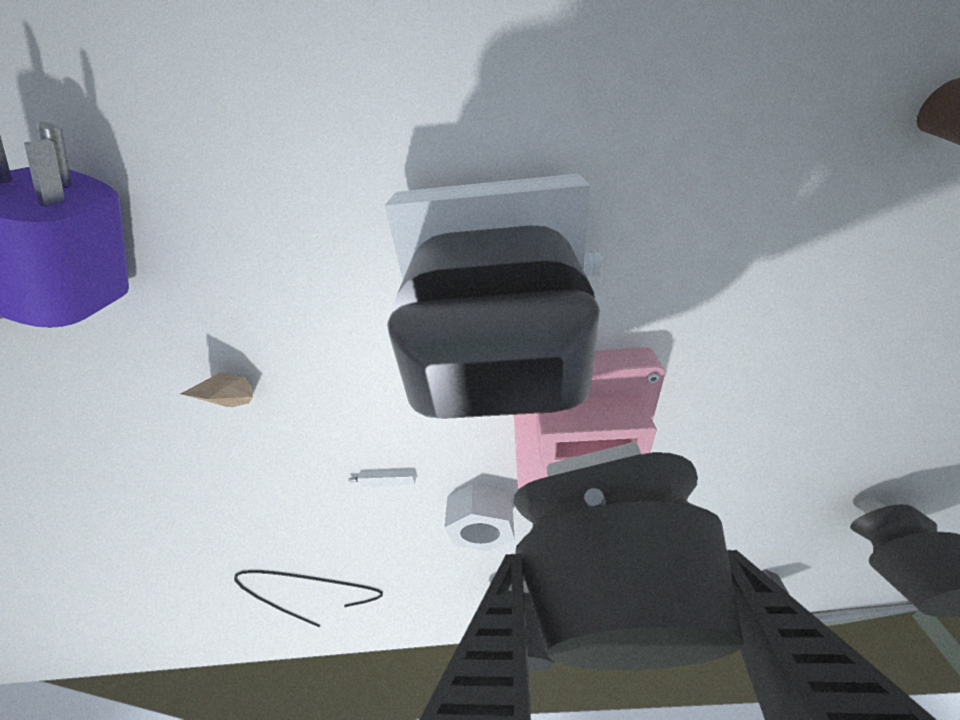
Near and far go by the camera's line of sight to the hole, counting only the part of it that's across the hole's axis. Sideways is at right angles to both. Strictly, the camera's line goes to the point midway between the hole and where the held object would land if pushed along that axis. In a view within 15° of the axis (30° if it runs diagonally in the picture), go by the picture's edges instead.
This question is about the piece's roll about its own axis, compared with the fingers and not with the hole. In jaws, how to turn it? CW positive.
+20°
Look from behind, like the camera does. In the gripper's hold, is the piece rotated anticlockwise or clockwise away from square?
It's rotated anticlockwise by 20 degrees.
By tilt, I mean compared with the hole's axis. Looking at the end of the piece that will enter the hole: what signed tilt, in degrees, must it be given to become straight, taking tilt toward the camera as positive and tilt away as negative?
-2°
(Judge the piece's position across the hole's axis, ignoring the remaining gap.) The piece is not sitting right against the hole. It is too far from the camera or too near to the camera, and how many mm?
Too near to the camera, by 18.1 mm.
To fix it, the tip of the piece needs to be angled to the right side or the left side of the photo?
It needs to be angled to the left side.
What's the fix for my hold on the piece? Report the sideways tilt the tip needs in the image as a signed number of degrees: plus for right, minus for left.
-2°
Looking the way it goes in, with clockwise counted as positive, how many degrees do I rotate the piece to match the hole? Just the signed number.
+21
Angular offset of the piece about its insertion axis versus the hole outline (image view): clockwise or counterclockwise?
counterclockwise
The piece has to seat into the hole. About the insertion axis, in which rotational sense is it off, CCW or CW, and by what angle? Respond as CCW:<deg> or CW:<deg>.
CCW:21
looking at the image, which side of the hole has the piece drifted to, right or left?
left
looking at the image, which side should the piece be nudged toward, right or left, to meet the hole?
right
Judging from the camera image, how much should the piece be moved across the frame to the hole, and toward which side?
2.3 mm toward the right
